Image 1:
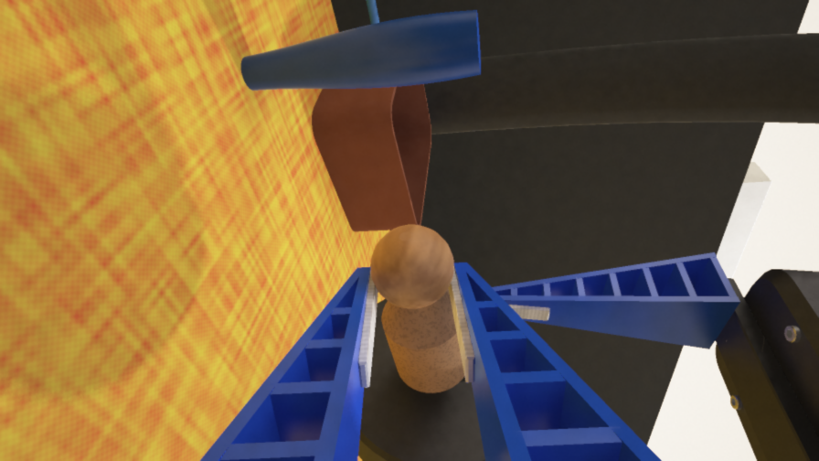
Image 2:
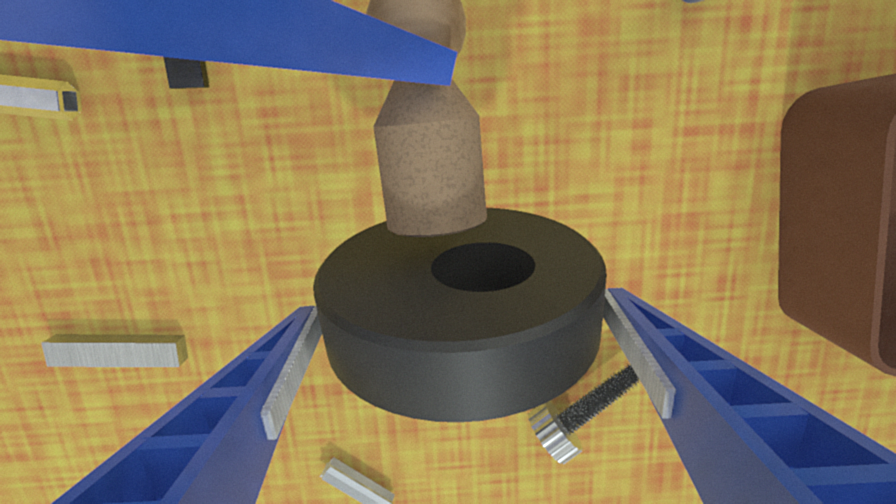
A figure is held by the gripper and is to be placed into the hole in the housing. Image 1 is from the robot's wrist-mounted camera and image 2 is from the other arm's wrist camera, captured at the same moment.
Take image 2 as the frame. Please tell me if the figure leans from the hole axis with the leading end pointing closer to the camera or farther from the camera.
Closer
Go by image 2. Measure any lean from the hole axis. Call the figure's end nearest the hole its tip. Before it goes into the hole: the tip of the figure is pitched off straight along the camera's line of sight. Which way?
Toward the lens
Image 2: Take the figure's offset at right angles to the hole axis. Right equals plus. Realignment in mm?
9.5 mm
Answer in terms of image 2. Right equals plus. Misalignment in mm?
-9.5 mm
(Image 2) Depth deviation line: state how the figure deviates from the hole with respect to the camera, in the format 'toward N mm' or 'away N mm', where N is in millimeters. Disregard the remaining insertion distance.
away 5.6 mm
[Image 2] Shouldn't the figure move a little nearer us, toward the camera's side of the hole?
Yes
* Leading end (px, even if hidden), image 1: (433, 358)
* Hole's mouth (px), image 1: (452, 350)
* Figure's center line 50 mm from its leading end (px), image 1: (405, 237)
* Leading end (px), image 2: (437, 223)
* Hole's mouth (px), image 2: (482, 264)
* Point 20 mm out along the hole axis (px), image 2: (479, 178)
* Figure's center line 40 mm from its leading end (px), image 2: (416, 30)
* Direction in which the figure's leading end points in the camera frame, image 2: [0.10, 0.95, 0.30]
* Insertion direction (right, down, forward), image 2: [0.07, 0.89, 0.45]
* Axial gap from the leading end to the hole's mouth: 8.3 mm
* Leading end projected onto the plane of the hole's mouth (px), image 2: (440, 256)
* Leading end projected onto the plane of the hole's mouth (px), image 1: (432, 373)
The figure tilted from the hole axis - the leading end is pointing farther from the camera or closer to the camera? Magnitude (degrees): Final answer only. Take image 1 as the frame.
Farther, 2°
